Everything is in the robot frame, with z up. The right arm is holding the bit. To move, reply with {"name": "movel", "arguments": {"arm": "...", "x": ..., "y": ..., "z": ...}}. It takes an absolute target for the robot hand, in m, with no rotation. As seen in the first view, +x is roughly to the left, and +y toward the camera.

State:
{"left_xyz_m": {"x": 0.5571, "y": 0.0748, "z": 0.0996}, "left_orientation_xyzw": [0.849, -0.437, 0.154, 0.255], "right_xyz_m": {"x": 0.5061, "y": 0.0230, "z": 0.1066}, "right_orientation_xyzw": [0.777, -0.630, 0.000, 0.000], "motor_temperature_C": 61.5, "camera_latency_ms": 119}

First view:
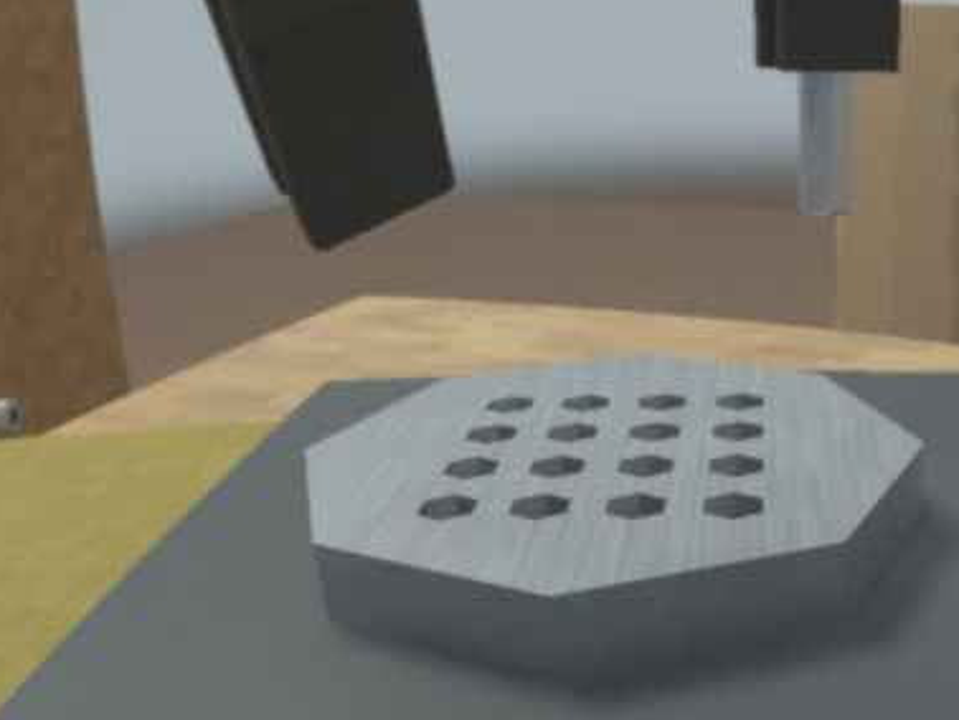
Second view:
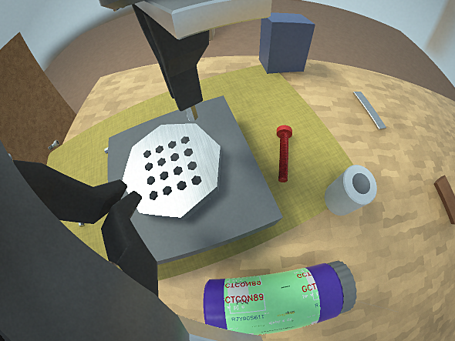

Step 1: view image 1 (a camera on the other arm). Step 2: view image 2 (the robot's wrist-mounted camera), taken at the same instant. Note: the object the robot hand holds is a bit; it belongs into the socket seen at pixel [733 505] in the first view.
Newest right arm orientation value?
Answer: [0.777, -0.630, 0.000, 0.000]
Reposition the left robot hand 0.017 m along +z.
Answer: {"name": "movel", "arguments": {"arm": "left", "x": 0.5571, "y": 0.0748, "z": 0.1166}}
